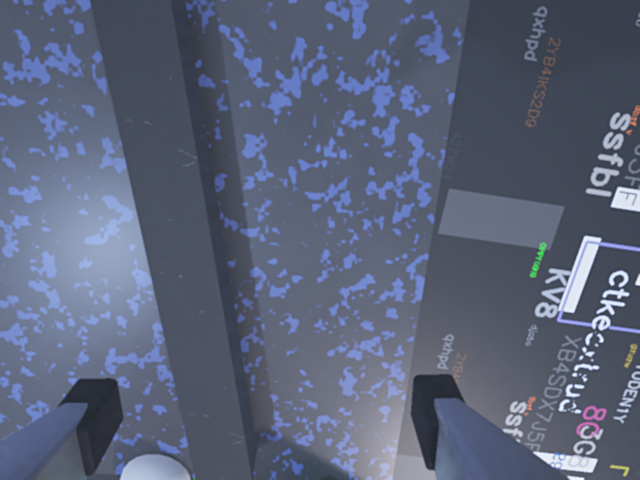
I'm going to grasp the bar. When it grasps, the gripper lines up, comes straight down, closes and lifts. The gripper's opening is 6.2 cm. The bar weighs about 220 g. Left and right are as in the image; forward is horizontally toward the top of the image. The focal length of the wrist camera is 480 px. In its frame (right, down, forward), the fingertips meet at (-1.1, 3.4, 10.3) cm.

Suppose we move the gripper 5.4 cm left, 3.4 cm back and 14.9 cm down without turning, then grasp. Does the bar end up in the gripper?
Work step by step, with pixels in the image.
Open fingertips: (133, 270) and (250, 269)
Their height above the table: 1.5 cm
Way in: clear.
The fingers overlap it by 1.2 cm from their tips.
Width at the pads: 3.3 cm
Once gripped, the pads press on it about 5° from head-on.
Weight: about 220 g
Center of mass: (191, 271), 0.2 cm horizontally from the middle of where it's gripped
The pads can hold that.
Answer: Yes.
